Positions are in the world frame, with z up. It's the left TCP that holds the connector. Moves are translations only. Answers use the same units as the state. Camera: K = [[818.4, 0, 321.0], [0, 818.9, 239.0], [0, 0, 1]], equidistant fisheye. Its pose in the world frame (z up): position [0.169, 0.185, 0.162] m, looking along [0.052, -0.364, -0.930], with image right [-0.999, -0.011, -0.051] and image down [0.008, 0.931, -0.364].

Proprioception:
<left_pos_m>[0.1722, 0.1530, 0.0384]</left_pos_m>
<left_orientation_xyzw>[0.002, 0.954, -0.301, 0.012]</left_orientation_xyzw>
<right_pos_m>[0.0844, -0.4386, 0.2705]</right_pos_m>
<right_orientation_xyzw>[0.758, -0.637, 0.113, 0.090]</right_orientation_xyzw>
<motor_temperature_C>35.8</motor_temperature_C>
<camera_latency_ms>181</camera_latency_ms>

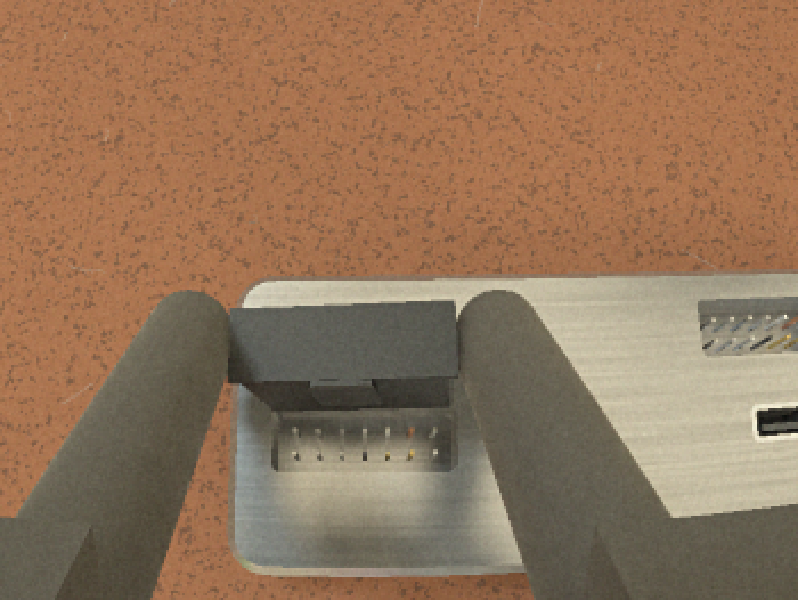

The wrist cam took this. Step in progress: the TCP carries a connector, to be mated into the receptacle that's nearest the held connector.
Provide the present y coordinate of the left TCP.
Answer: 0.1530
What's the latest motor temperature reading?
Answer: 35.8 C
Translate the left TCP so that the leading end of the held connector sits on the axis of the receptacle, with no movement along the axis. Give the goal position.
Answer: [0.1715, 0.1637, 0.0384]
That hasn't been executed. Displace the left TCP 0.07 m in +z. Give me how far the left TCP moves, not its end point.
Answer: [0.0000, 0.0000, 0.0700]
